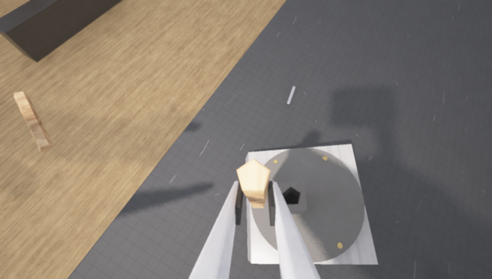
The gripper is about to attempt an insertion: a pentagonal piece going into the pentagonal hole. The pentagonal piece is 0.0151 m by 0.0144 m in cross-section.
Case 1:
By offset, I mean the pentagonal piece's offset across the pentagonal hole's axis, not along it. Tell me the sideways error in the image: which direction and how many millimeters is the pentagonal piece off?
Left, 29.3 mm
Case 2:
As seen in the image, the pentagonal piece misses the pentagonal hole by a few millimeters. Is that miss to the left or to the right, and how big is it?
To the left, 29.3 mm
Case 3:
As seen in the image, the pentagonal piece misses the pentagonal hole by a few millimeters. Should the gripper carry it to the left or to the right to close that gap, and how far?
To the right, 29.3 mm
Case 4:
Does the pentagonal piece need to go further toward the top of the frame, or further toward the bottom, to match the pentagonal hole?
Further toward the top
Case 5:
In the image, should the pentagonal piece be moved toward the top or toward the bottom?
Top
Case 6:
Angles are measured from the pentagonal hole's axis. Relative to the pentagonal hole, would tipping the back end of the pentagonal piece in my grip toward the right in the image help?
No
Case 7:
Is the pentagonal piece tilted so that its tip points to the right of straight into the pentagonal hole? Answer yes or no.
no
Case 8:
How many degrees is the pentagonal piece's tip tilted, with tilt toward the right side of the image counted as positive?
-6°
